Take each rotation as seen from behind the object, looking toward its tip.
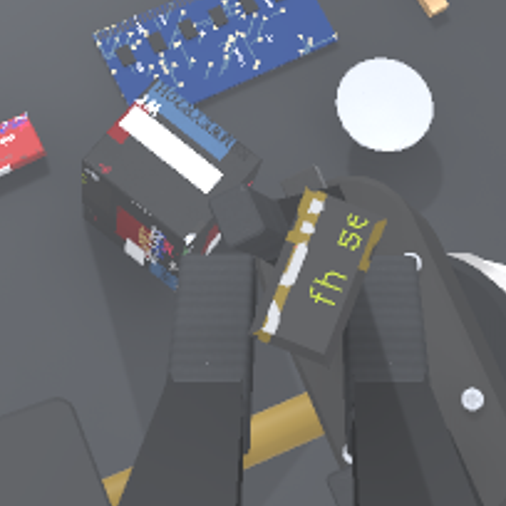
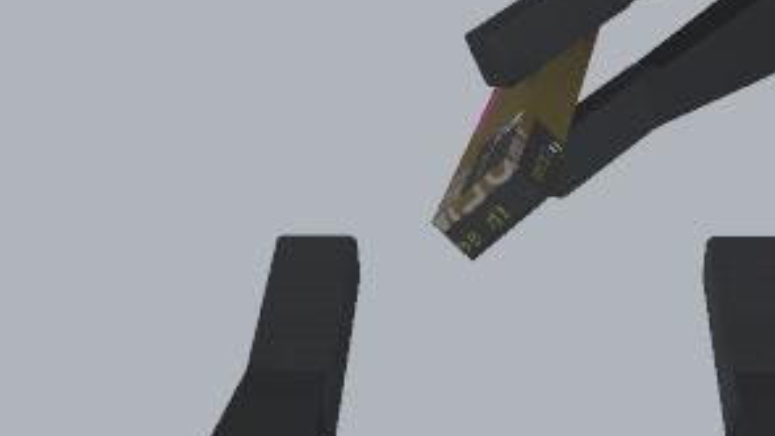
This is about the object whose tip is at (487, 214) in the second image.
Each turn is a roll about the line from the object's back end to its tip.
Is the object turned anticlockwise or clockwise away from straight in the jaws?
clockwise
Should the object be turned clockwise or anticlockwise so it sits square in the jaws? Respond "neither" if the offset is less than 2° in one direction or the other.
anticlockwise
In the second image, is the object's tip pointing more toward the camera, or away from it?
toward
